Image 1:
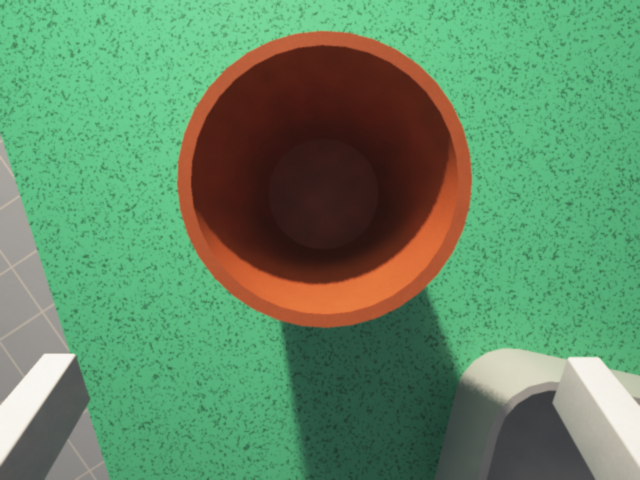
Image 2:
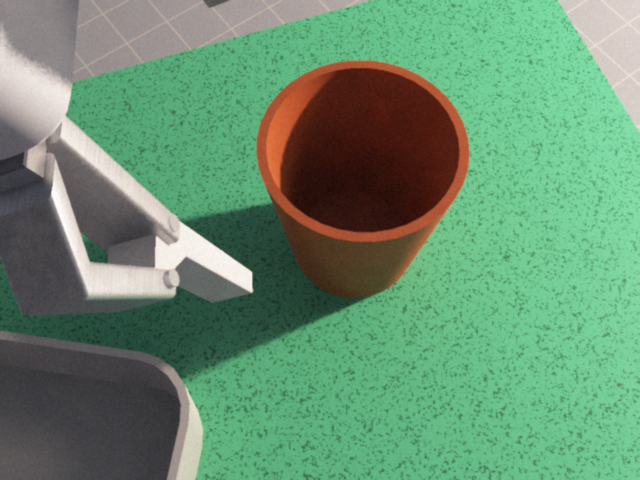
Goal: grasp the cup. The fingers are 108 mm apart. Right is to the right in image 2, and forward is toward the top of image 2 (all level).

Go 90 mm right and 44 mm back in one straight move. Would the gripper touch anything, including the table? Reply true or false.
false
